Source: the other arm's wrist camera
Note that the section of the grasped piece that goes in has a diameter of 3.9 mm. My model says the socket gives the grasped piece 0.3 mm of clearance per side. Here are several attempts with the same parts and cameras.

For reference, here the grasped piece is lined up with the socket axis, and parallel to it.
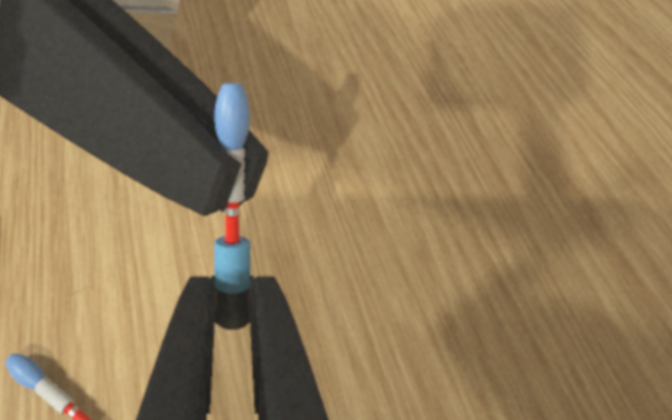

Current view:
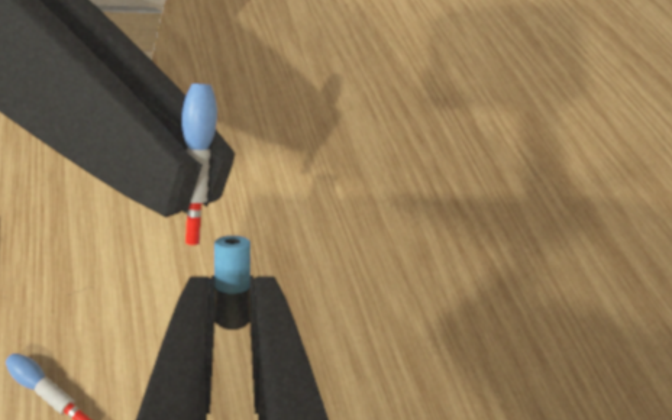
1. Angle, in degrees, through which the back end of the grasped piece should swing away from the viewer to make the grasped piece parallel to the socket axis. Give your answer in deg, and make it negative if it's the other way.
-4.3
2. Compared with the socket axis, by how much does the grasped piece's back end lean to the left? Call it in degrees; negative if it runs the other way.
-4.1
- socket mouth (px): [232, 241]

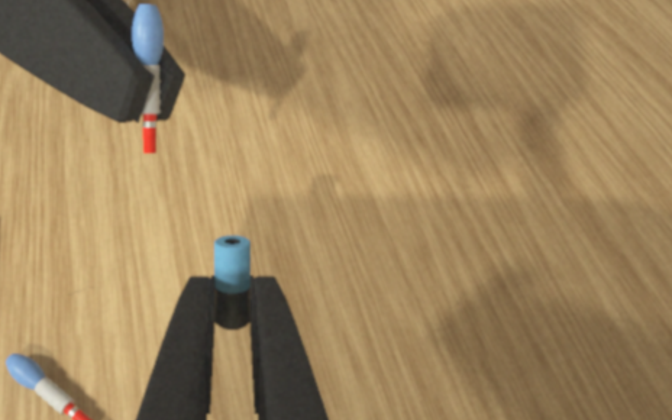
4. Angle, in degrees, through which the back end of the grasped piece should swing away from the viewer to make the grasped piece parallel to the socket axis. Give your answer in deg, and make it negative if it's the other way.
-2.0
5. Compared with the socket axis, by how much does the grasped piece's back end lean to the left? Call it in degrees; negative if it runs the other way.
-1.3
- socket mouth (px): [232, 241]
